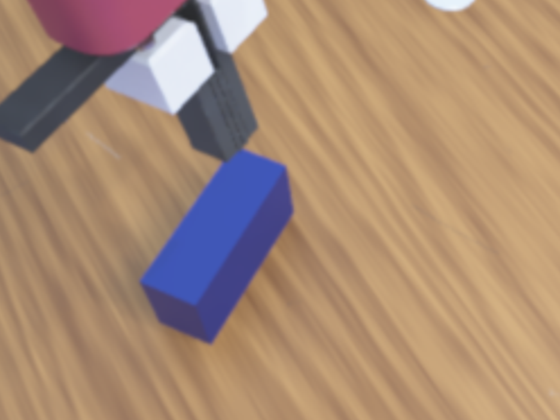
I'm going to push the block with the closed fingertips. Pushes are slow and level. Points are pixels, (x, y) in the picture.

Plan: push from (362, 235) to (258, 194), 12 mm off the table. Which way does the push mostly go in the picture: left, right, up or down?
left

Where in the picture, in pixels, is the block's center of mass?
(223, 244)

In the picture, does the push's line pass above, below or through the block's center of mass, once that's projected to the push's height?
Above it

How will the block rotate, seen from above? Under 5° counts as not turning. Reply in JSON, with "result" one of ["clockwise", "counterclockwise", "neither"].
{"result": "counterclockwise"}
